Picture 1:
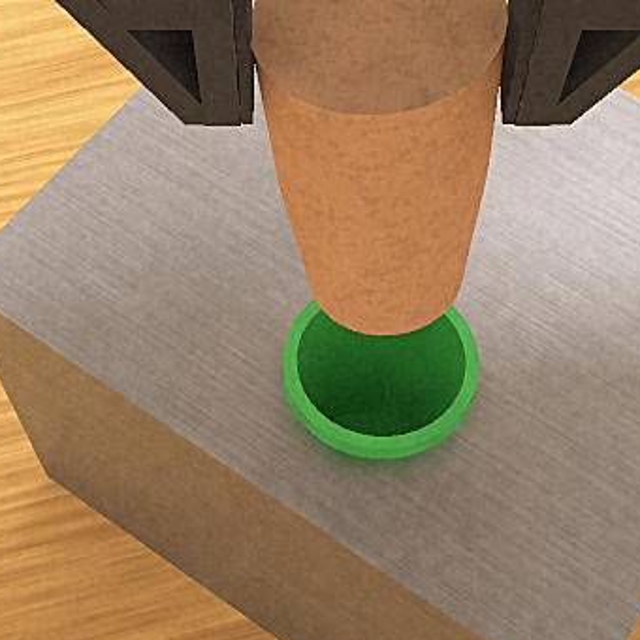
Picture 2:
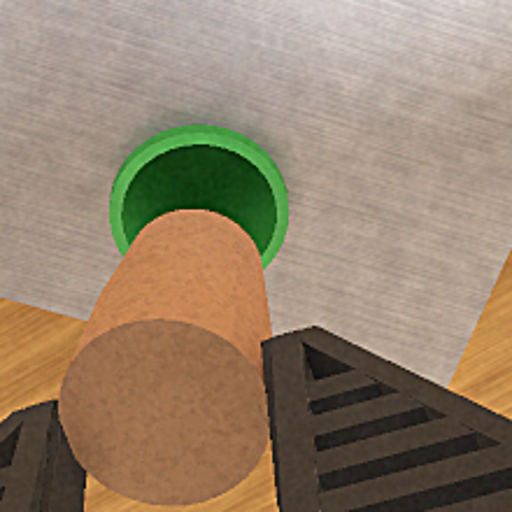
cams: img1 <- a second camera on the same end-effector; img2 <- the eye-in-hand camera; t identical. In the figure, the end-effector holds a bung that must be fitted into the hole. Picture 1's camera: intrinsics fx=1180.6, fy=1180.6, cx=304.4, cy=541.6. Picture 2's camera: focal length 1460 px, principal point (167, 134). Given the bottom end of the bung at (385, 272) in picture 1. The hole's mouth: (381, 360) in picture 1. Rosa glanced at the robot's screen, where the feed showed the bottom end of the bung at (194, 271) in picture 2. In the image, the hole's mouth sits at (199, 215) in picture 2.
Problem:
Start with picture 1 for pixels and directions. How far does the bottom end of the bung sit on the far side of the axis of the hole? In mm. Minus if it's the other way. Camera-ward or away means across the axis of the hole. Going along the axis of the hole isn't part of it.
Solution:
0.8

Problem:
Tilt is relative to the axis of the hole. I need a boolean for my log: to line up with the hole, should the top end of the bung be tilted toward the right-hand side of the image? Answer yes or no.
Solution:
yes

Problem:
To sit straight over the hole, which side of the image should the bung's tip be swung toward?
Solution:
Left

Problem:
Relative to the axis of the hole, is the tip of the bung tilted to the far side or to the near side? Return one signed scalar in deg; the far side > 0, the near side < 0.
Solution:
-4
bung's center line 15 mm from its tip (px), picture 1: (381, 143)
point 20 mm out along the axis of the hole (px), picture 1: (396, 234)
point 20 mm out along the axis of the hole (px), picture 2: (202, 311)
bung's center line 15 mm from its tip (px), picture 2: (178, 347)
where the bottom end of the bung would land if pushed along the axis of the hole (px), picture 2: (193, 210)
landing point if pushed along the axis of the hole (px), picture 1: (376, 353)

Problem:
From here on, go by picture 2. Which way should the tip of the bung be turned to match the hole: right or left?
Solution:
Left

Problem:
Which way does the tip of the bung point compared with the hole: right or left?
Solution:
Right
